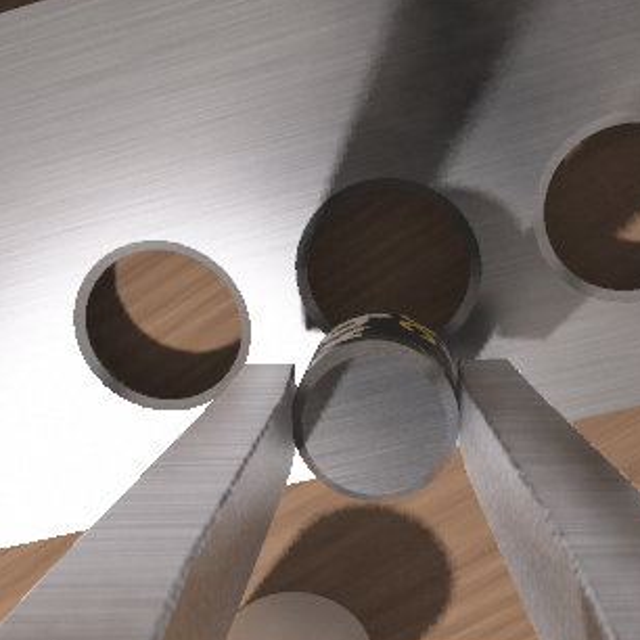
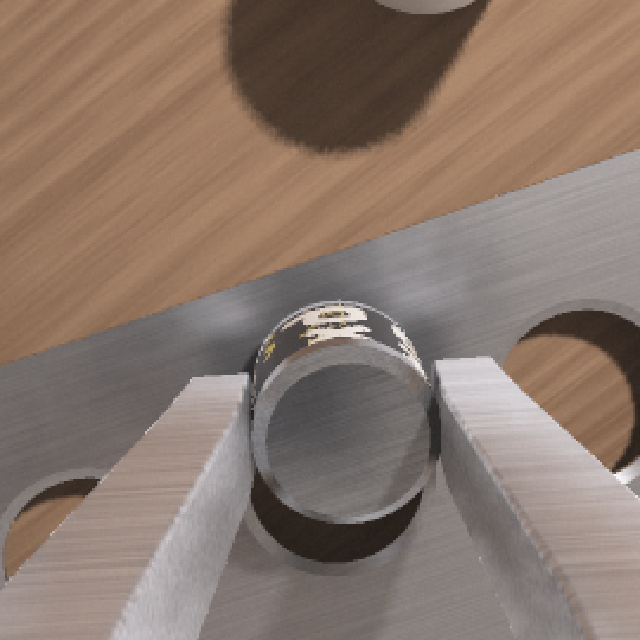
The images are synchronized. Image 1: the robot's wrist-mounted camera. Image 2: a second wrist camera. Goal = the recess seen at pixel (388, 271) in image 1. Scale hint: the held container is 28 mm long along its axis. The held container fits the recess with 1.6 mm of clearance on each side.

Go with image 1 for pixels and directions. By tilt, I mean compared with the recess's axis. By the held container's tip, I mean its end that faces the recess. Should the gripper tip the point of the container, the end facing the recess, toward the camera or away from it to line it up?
Toward the camera
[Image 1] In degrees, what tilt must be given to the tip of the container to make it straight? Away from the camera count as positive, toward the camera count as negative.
-6°
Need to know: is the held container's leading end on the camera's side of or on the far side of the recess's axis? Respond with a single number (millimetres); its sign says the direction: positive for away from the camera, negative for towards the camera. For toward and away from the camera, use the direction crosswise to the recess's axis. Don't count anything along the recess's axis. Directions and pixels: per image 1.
19.2
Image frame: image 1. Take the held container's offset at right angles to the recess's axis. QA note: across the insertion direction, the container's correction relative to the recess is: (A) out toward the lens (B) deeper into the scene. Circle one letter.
A
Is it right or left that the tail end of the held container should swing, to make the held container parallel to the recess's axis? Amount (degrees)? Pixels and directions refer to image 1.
Right, 1 degree
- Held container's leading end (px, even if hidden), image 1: (382, 379)
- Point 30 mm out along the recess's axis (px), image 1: (380, 322)
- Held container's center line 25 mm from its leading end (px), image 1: (375, 419)
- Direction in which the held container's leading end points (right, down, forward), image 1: [0.06, -0.23, 0.97]
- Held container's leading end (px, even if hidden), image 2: (336, 377)
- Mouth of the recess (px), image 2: (336, 481)
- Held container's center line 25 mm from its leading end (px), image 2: (346, 433)
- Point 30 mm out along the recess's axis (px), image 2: (347, 544)
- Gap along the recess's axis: 5.1 mm
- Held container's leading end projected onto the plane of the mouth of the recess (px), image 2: (334, 371)
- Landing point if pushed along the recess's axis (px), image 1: (383, 369)
